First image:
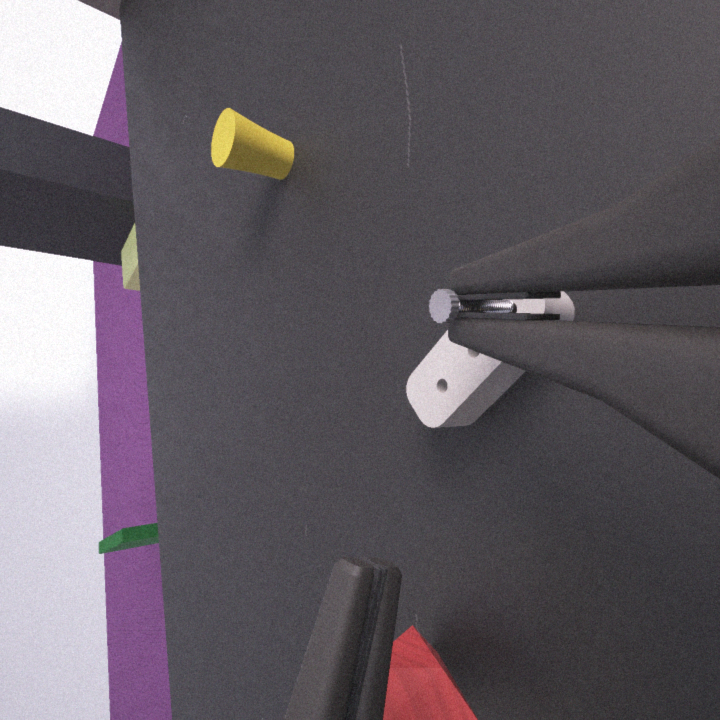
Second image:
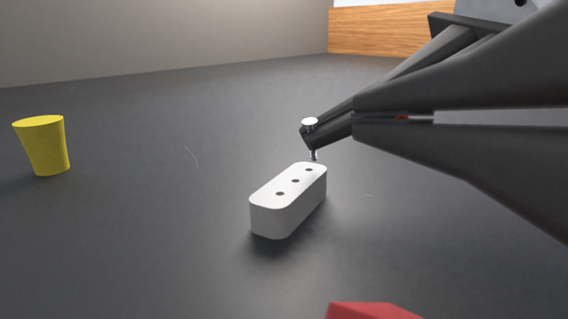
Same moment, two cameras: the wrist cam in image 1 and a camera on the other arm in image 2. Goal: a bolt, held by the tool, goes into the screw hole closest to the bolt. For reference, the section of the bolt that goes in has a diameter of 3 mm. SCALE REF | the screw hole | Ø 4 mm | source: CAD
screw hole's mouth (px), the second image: (308, 169)
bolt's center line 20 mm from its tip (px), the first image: (444, 306)
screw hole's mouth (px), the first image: (509, 310)
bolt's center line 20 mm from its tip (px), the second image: (309, 123)
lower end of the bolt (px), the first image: (509, 306)
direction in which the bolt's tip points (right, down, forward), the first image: [0.85, -0.06, 0.52]
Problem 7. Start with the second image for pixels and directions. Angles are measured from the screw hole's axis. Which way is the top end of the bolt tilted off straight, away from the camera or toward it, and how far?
Toward the camera, 9 degrees
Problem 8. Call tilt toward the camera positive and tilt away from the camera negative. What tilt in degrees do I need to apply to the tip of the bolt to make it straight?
+9°
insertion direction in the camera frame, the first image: [0.76, 0.05, 0.64]
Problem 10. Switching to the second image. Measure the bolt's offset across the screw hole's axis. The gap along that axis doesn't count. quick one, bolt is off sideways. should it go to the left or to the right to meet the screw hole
to the left
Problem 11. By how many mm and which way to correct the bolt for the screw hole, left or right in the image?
2.5 mm left
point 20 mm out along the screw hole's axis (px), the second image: (308, 130)
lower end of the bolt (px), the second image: (314, 160)
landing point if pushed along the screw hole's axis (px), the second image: (314, 168)
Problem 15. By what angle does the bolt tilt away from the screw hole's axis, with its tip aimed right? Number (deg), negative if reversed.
6
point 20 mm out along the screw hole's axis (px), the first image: (458, 299)
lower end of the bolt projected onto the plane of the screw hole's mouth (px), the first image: (519, 308)
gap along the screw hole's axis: 4.7 mm
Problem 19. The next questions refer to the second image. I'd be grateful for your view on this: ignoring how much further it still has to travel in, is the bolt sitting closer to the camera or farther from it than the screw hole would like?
farther
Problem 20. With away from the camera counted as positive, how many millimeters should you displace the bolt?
-1.1 mm
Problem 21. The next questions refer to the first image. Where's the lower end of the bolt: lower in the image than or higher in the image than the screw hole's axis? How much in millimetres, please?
higher, 0.9 mm
